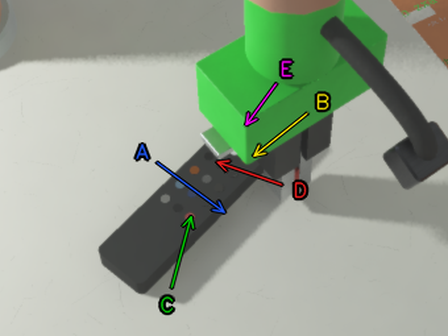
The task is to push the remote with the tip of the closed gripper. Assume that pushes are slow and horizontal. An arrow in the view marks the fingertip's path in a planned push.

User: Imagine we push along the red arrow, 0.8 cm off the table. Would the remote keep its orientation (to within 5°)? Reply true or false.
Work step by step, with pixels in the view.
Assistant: The push goes from [281, 184] to [217, 162].
In the view, it goes mostly left.
The center of mass is at [196, 195].
The push's line passes above the center of mass.
Pushing left, above the center of mass, turns it counterclockwise.
Answer: false
